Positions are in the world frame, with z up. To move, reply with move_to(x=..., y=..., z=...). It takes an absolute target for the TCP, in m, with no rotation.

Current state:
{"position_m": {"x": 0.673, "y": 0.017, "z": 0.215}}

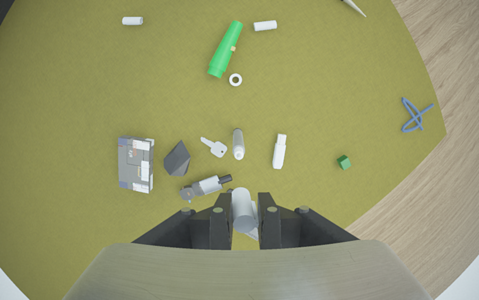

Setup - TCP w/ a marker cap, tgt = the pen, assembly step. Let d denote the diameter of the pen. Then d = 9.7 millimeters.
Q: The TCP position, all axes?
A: {"x": 0.673, "y": 0.017, "z": 0.215}
